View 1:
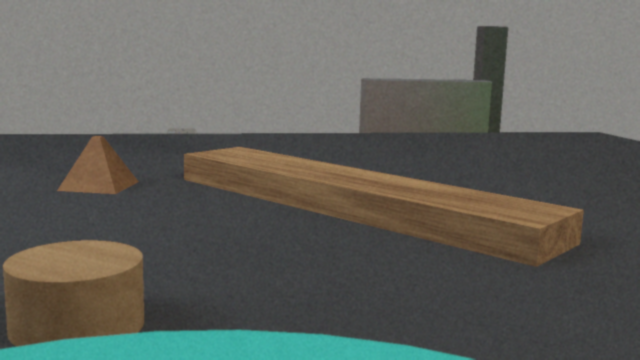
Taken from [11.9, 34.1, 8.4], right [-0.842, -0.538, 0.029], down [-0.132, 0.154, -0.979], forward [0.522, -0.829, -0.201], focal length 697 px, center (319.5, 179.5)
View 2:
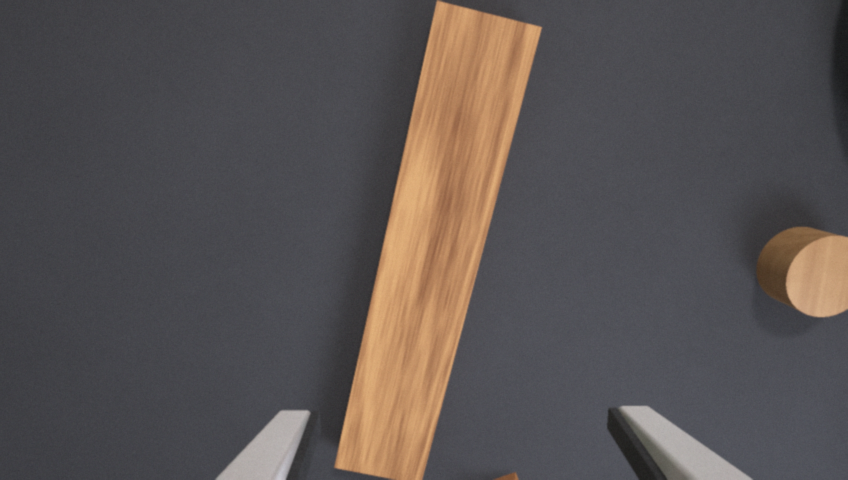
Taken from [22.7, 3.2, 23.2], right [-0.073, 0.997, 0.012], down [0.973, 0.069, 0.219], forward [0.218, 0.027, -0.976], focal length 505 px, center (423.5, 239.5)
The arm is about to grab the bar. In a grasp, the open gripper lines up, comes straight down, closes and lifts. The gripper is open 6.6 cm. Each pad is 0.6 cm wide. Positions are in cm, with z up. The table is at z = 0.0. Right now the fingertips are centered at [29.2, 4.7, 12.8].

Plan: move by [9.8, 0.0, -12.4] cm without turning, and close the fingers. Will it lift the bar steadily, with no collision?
No

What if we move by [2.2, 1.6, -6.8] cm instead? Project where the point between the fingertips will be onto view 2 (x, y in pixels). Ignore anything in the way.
[486, 372]
